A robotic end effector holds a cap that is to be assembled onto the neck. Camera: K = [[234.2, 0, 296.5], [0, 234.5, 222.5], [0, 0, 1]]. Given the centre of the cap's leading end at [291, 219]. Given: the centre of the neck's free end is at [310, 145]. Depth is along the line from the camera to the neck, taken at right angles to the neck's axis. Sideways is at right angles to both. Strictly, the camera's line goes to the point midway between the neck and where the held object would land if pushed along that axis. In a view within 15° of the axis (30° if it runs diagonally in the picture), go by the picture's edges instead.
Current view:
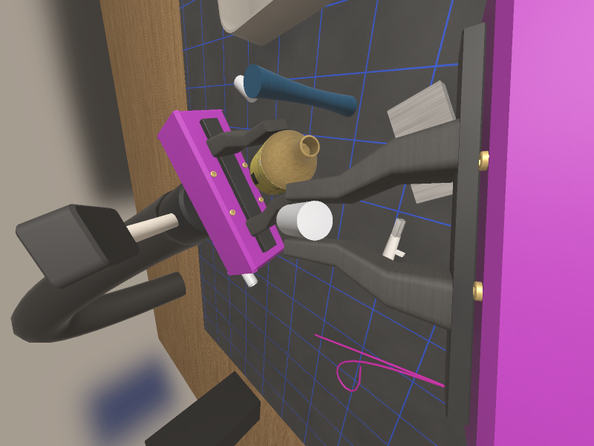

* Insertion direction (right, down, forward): [-0.36, -0.02, 0.93]
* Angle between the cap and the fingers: 38°
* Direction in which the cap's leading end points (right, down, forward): [-0.36, -0.02, 0.93]
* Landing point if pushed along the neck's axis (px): [290, 219]
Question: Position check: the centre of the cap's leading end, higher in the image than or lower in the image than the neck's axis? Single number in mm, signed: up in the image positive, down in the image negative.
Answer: -34
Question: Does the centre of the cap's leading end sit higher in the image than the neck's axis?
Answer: No
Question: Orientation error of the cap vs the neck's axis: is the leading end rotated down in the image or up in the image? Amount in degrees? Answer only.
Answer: 0°
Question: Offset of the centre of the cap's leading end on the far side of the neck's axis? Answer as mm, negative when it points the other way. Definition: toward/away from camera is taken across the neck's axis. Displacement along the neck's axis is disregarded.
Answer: -25
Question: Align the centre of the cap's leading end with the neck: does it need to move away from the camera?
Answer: Yes
